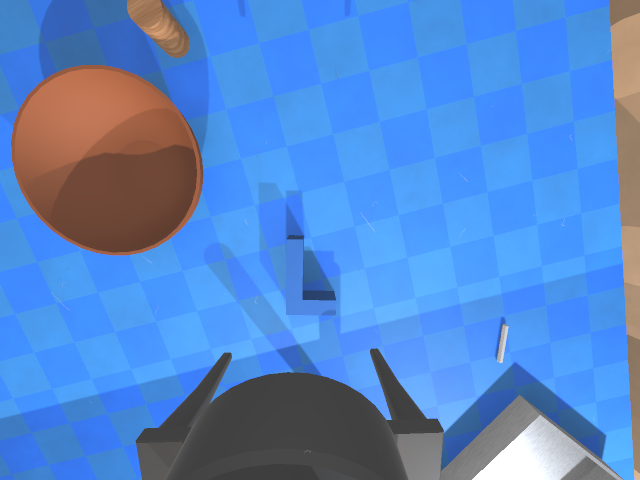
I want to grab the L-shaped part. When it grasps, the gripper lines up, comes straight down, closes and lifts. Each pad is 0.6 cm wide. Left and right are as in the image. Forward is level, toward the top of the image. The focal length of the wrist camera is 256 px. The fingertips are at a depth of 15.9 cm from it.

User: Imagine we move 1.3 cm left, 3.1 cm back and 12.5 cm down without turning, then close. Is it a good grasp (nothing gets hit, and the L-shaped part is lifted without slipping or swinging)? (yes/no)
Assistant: no
